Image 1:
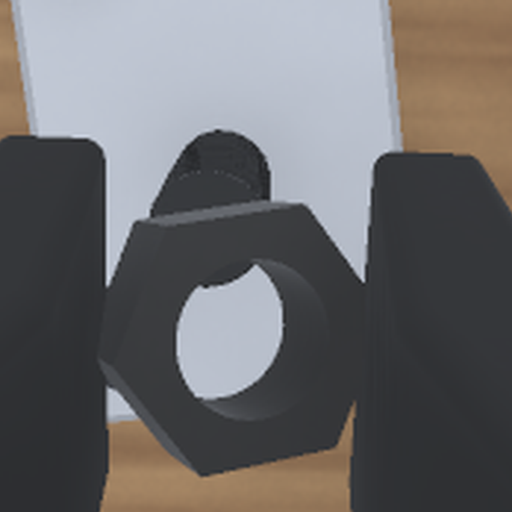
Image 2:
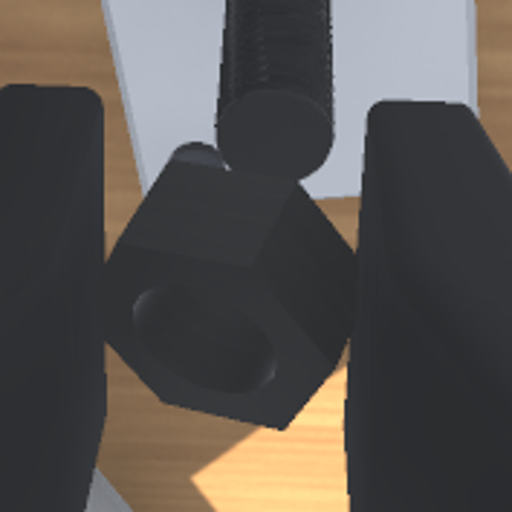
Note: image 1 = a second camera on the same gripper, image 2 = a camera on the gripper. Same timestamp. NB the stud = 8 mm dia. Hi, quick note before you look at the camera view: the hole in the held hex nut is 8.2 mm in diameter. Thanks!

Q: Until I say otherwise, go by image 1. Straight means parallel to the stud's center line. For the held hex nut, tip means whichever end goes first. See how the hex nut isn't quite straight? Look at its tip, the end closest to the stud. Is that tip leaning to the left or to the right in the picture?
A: Left
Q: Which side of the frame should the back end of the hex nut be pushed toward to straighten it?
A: Left
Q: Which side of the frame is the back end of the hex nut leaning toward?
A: Right
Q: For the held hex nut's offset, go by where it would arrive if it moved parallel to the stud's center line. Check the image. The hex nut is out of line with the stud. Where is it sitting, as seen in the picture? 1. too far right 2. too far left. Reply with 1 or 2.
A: 1
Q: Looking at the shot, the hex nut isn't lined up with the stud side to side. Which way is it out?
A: Right
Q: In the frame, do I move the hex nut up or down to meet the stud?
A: up
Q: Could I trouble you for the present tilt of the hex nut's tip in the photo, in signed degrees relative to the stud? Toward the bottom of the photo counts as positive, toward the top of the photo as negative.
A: +7°
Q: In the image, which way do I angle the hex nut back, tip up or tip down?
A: Tip up
